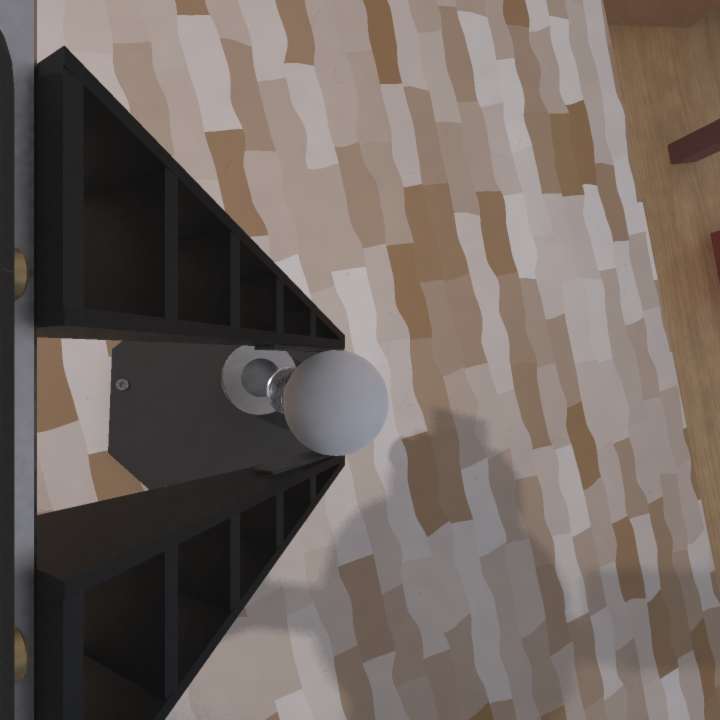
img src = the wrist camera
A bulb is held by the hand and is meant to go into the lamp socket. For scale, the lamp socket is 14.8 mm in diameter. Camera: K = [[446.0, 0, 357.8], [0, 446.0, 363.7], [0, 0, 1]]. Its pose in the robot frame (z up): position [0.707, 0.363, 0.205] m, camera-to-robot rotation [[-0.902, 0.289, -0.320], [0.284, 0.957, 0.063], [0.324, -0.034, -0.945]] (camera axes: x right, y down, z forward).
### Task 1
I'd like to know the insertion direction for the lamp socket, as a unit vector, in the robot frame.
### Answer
[0.00, 0.00, -1.00]
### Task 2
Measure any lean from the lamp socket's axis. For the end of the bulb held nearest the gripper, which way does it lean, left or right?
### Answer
right
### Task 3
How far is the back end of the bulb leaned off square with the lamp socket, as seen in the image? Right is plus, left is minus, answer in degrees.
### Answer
13°
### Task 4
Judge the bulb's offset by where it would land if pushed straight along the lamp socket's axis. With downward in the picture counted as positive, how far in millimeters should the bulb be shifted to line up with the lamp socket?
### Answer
-3.8 mm
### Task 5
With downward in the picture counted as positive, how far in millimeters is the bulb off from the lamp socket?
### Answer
+3.8 mm
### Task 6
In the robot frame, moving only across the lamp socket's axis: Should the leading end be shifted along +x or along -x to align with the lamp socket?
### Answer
+x
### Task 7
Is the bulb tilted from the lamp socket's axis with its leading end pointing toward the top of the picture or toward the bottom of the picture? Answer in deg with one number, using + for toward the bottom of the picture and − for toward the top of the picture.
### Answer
-5
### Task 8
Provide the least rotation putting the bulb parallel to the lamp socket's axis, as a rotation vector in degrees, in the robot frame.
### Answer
[8, 11, 0]
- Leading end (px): [287, 389]
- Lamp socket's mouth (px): [261, 377]
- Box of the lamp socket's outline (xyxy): [241, 358, 280, 397]
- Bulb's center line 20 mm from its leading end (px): [318, 397]
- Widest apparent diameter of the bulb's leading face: 46 px
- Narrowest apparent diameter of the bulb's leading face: 42 px
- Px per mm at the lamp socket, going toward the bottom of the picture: 2.6
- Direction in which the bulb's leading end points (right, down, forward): [-0.52, -0.05, 0.85]
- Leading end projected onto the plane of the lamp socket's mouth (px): [268, 387]
